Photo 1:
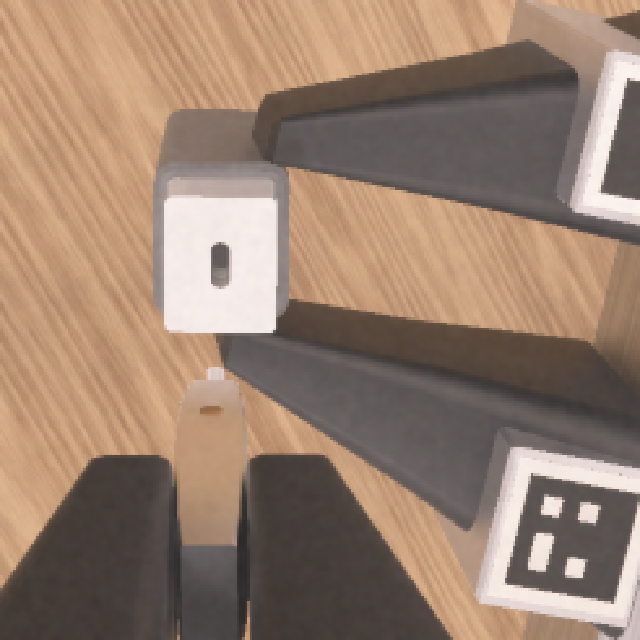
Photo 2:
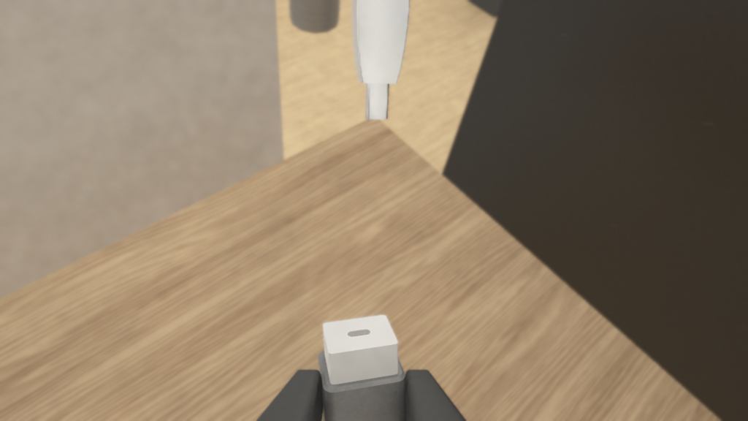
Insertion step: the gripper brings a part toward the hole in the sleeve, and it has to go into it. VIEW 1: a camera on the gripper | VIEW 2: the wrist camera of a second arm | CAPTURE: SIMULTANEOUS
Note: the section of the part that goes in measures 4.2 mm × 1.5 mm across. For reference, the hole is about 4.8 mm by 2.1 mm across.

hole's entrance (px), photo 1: [220, 265]
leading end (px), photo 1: [215, 393]
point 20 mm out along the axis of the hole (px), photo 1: [217, 336]
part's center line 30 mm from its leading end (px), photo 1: [210, 572]
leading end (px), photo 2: [376, 119]
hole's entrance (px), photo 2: [358, 332]
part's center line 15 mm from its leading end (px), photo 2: [379, 30]
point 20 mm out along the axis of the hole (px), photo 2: [355, 245]
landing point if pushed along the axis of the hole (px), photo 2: [381, 330]
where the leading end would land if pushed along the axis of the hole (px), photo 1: [222, 219]
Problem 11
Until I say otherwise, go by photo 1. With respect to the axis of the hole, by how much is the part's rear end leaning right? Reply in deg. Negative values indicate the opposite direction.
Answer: 0.2
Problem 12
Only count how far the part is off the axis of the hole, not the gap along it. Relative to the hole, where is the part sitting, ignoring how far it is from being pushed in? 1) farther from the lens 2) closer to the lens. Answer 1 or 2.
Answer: 2
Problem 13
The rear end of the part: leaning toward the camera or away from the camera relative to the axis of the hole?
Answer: toward
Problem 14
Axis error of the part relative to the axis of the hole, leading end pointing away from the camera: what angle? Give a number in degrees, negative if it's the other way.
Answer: 3.5
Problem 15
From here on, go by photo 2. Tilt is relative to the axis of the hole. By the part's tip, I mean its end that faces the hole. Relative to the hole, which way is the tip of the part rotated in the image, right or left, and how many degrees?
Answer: Left, 3.5 degrees
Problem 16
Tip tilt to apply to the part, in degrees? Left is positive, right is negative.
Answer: -3.5°
